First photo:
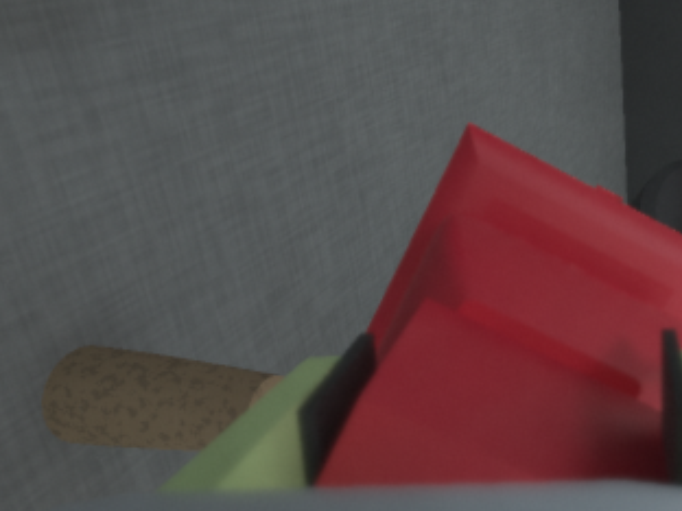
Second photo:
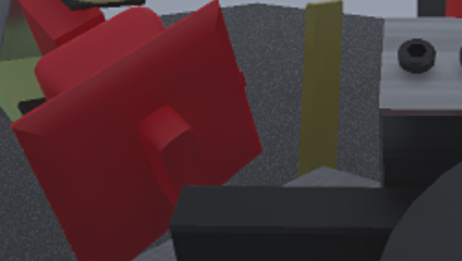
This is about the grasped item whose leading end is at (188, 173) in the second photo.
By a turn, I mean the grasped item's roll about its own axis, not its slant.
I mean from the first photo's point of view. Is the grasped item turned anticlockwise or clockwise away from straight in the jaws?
Clockwise
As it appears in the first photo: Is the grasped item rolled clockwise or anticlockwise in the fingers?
Clockwise
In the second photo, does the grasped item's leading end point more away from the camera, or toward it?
Toward
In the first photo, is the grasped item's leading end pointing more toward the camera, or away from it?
Away
